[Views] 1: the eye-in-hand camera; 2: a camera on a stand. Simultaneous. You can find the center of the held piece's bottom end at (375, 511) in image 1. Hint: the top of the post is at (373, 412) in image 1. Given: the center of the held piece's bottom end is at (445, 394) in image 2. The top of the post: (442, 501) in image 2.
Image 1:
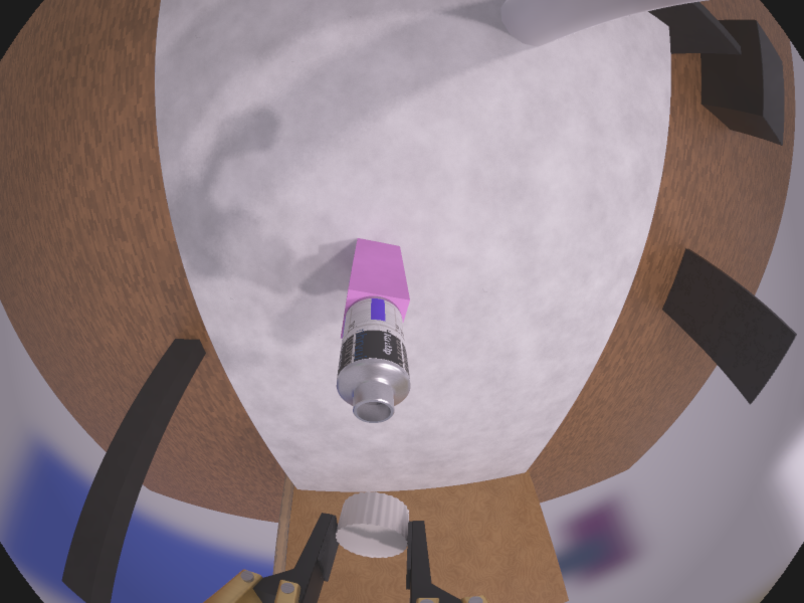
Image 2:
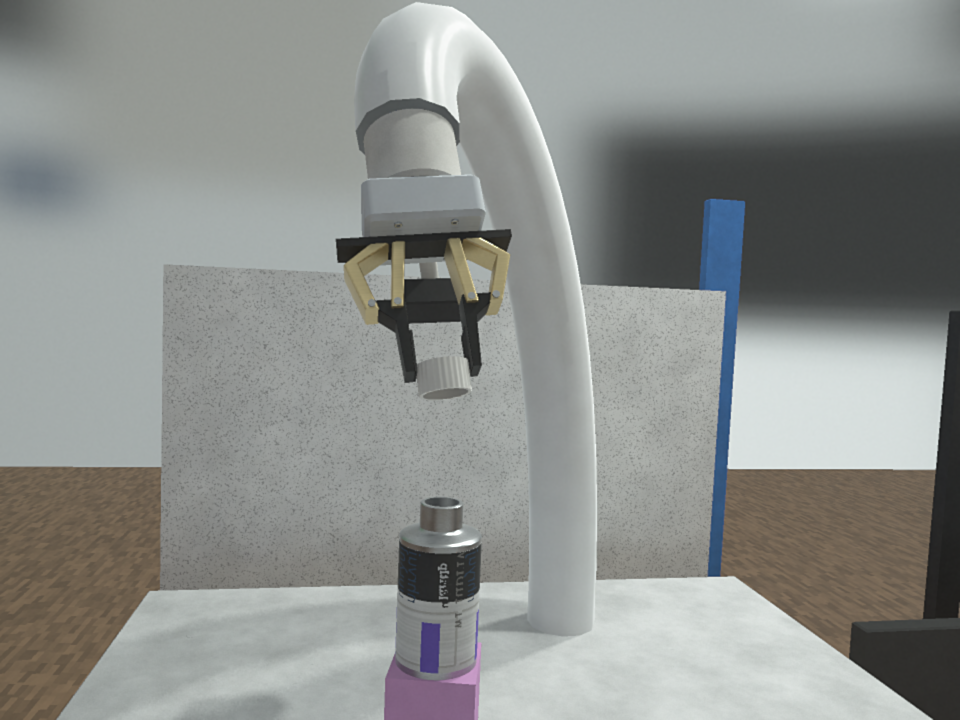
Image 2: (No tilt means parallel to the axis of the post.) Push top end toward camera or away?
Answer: toward
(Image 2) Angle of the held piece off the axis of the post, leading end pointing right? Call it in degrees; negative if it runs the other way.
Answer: 9
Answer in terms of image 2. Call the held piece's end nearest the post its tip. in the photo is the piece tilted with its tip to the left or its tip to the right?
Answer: right
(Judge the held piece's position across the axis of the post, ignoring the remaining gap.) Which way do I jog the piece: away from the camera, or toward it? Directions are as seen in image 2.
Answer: toward
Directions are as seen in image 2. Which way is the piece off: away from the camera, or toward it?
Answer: away
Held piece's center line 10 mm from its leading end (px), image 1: (373, 528)
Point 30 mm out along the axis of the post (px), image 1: (374, 456)
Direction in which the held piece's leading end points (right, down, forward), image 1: [0.04, -0.21, 0.98]
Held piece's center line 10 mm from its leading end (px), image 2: (443, 377)
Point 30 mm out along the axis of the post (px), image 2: (443, 450)
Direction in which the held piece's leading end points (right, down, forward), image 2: [0.13, 0.96, -0.25]
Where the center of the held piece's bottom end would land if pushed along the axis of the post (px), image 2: (441, 501)
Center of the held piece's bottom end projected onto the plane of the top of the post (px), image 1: (373, 410)
